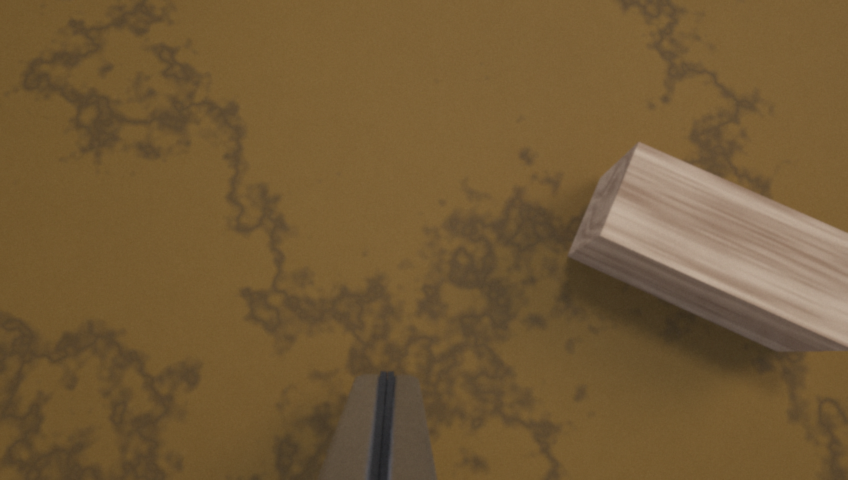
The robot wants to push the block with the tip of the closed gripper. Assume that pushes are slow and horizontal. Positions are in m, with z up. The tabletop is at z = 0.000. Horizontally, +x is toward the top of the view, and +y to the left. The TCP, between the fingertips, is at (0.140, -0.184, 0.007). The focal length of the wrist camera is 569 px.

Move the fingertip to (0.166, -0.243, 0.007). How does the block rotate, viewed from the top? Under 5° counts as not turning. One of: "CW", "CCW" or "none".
CW

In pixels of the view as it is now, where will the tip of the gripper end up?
(666, 260)

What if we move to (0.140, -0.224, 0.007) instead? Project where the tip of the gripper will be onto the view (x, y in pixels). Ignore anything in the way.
(584, 389)
